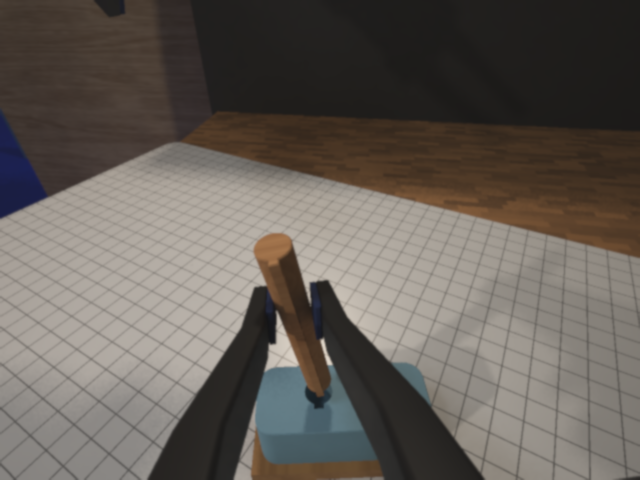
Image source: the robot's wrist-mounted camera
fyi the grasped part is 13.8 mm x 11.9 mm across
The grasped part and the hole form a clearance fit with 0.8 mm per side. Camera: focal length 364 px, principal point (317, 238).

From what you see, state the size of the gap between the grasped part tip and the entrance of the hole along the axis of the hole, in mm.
11.5 mm

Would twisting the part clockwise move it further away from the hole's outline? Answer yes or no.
No

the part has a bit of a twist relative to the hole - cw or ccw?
ccw

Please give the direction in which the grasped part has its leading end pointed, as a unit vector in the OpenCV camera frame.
[0.15, 0.71, 0.69]

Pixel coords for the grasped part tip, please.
(318, 379)

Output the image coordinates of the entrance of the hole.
(318, 391)

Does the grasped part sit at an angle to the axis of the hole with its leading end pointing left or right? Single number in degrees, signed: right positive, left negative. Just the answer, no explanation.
8.0

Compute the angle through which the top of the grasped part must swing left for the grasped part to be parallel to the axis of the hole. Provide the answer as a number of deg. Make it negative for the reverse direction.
-8.0

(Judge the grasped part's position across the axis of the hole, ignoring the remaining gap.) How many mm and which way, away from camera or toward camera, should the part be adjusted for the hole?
1.0 mm away from the camera.

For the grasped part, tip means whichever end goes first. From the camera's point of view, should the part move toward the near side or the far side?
Toward the far side.

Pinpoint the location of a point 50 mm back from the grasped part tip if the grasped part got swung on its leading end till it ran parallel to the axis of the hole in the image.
(316, 306)

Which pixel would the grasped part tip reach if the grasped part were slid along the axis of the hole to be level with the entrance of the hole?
(319, 393)

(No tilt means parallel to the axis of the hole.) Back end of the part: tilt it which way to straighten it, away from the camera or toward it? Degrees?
Away from the camera, 7.0°

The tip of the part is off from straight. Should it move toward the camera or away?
toward

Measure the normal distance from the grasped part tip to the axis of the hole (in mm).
1.0 mm
